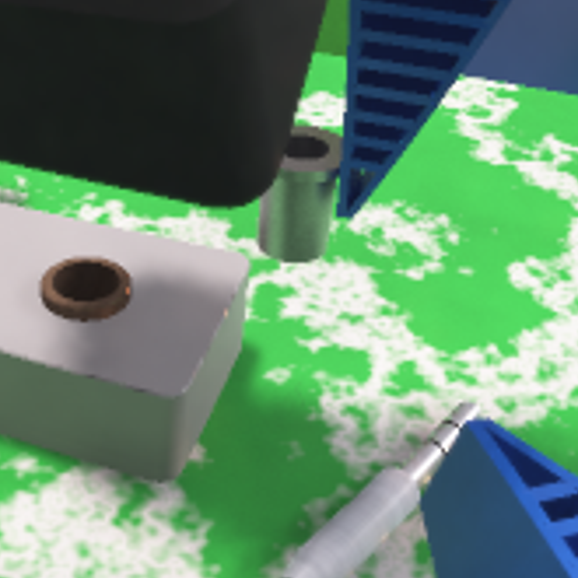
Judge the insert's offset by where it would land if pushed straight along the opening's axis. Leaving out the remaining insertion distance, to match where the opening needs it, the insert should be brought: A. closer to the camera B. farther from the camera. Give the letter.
B
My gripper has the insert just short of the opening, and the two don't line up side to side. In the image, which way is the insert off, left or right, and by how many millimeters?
Right, 40.6 mm
